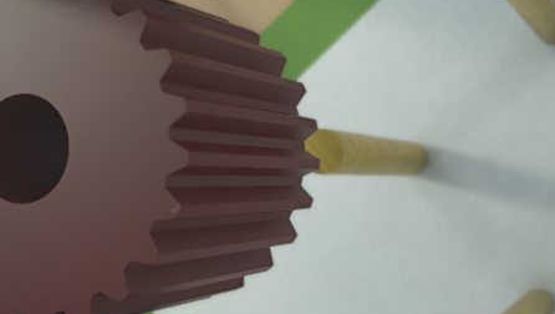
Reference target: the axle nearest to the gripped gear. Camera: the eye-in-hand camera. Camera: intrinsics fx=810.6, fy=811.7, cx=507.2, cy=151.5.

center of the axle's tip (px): (321,151)
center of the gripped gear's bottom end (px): (189,156)
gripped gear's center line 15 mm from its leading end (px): (89,151)
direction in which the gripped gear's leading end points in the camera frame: [0.23, 0.03, 0.97]
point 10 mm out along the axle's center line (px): (291,148)
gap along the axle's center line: 3.55 cm
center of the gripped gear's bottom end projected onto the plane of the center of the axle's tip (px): (323,163)

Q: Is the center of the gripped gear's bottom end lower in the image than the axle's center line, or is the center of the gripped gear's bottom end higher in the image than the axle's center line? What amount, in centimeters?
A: 0.18 cm lower

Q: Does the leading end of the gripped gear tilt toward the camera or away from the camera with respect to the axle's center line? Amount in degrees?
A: 2° toward

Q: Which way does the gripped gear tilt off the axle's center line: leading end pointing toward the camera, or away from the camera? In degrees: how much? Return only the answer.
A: 2° toward

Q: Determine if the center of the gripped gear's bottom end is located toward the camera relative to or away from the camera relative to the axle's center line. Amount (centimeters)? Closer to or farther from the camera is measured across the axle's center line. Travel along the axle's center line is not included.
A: 0.05 cm toward
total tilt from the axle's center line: 2°
